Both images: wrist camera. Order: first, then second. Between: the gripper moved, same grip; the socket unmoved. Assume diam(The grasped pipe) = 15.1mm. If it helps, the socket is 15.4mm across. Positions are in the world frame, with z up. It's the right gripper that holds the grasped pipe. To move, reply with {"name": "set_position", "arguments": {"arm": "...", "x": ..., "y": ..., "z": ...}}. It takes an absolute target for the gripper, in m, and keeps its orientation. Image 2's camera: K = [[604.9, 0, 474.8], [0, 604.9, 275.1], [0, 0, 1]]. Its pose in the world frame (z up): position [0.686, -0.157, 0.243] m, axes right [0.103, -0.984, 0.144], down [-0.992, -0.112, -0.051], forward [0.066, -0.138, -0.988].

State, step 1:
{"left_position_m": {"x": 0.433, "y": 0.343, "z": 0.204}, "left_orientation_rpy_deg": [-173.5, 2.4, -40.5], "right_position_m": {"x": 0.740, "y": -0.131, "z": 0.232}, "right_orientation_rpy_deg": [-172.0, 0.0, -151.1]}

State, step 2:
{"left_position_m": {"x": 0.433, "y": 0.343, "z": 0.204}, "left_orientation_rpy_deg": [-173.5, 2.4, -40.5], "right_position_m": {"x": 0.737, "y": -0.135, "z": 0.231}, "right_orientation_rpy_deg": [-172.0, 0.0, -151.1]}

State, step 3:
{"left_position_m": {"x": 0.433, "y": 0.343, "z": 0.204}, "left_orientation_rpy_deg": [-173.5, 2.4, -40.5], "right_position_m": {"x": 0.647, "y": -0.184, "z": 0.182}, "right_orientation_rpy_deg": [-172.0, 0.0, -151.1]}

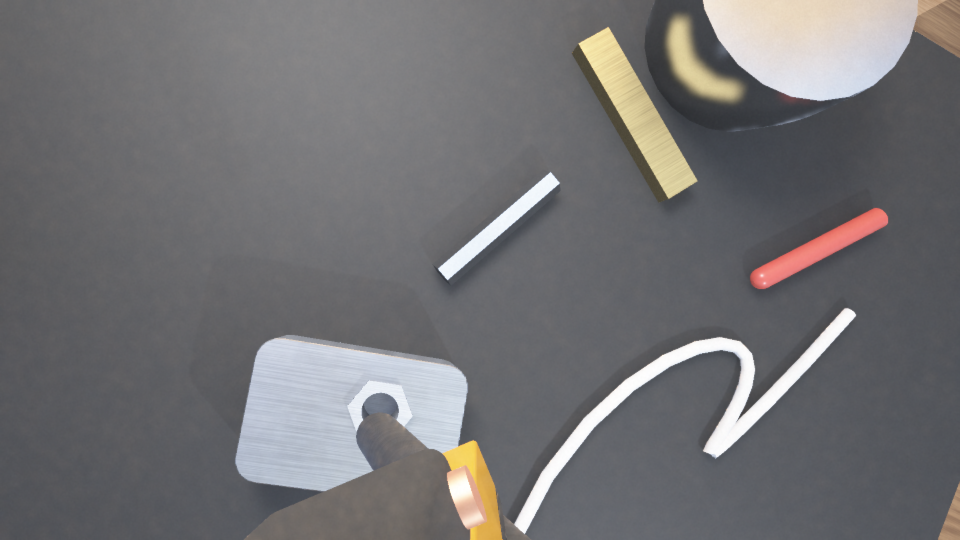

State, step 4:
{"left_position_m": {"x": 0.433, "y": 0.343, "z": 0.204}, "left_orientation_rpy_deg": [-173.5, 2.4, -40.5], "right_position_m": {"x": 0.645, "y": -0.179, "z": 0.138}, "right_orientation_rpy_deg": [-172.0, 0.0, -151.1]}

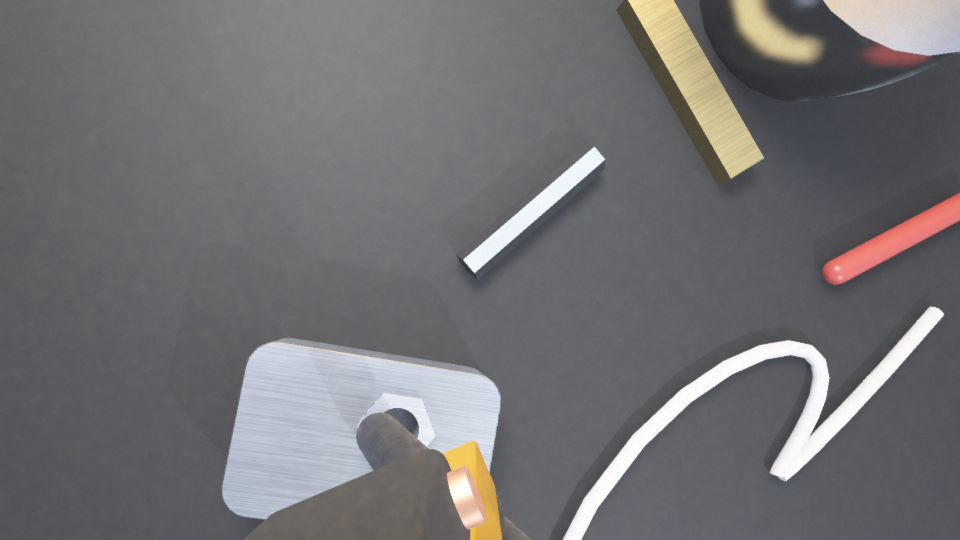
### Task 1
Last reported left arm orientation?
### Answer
[-173.5, 2.4, -40.5]
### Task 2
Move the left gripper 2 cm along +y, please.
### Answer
{"name": "set_position", "arguments": {"arm": "left", "x": 0.433, "y": 0.363, "z": 0.204}}
